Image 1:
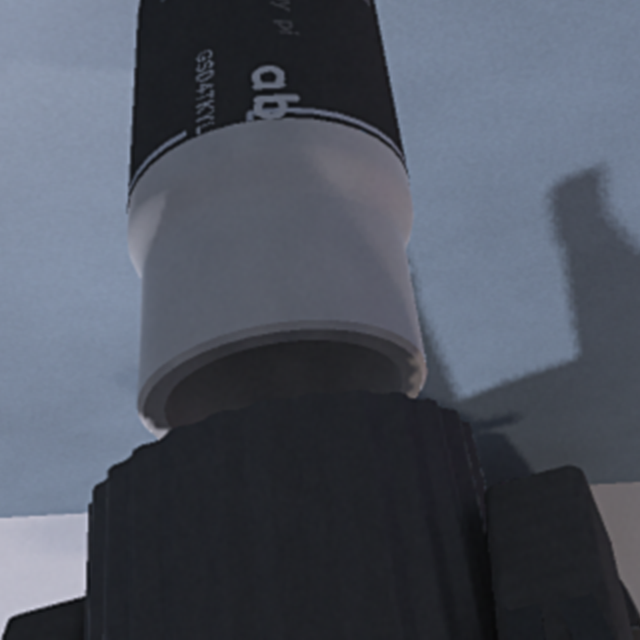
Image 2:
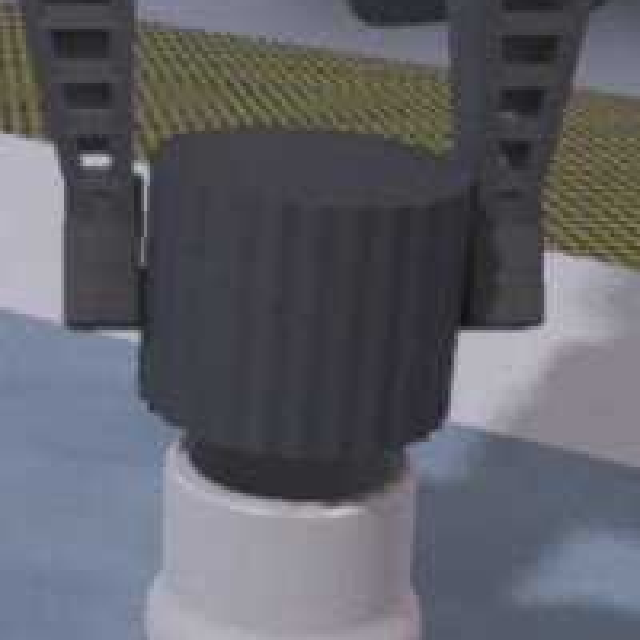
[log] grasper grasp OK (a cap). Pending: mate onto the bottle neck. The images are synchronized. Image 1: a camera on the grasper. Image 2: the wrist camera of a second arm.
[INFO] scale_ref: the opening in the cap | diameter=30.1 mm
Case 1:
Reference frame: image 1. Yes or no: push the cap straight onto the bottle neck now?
Yes. It's lined up and straight, so slide it straight on.
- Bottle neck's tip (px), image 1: (285, 399)
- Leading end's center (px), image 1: (288, 480)
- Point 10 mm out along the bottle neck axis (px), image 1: (293, 508)
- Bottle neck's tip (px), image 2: (291, 458)
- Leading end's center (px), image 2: (293, 392)
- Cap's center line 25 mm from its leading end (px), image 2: (310, 180)
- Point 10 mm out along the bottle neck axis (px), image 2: (295, 375)
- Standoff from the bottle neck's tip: 7.7 mm
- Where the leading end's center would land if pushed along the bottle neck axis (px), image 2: (289, 456)
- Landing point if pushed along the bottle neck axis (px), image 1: (282, 397)
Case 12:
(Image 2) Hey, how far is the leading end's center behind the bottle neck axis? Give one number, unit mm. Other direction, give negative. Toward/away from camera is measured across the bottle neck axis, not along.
0.5
